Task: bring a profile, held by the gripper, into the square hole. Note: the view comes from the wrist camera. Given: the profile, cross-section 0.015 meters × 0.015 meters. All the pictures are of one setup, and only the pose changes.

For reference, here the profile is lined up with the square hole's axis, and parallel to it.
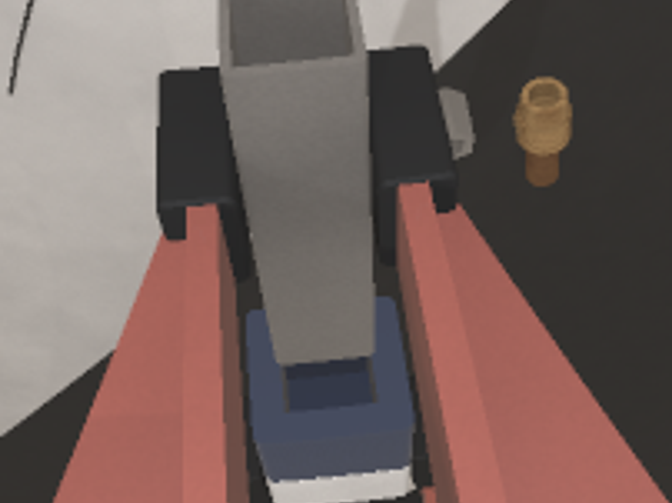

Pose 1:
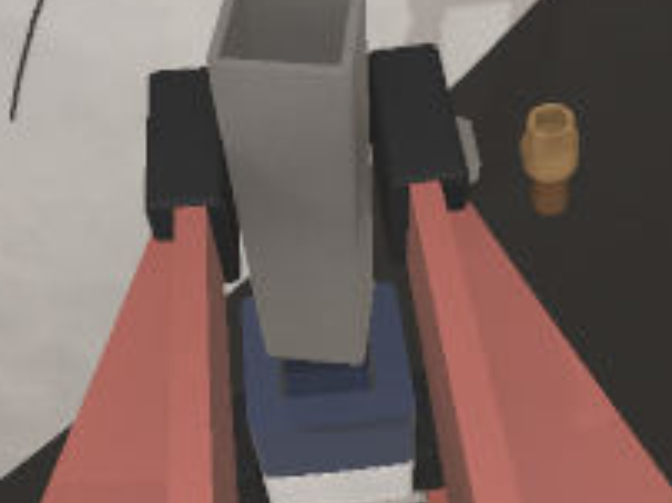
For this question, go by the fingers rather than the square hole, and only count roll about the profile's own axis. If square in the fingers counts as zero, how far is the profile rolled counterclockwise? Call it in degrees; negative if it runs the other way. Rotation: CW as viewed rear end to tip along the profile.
-13
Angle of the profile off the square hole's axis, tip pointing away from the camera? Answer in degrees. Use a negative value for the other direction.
+3
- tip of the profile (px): [320, 318]

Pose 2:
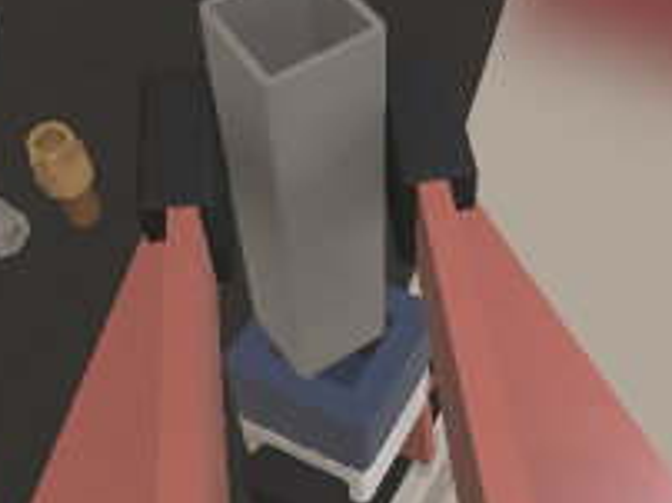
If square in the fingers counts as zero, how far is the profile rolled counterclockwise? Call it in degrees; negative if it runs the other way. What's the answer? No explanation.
+27
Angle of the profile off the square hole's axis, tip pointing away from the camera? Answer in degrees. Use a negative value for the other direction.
+1
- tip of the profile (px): [318, 321]

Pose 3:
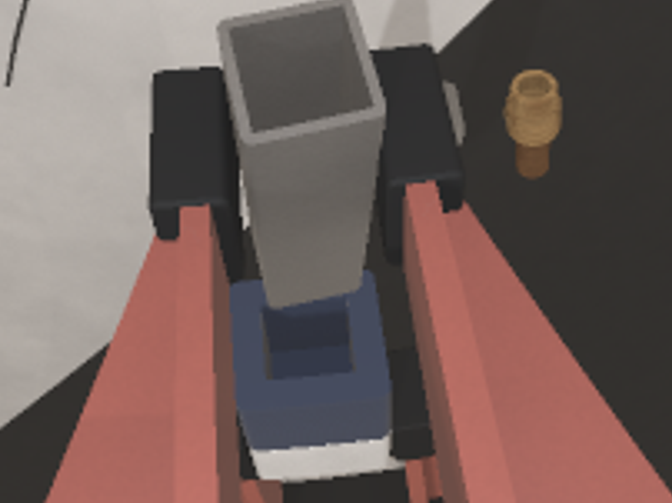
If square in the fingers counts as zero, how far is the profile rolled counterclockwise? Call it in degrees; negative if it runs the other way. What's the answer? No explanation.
+8
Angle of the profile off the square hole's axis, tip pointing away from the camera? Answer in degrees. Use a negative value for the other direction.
+15
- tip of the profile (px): [305, 257]

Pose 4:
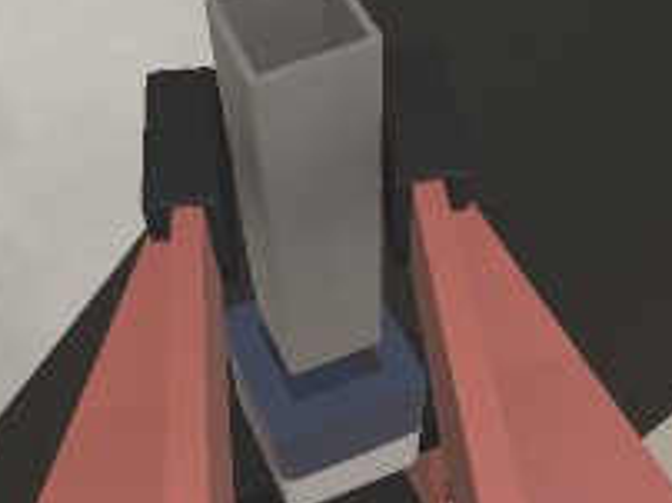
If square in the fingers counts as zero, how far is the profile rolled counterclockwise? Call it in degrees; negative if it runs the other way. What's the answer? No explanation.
+18
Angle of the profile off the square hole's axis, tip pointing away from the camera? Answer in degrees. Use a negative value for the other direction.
0
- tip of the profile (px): [317, 320]
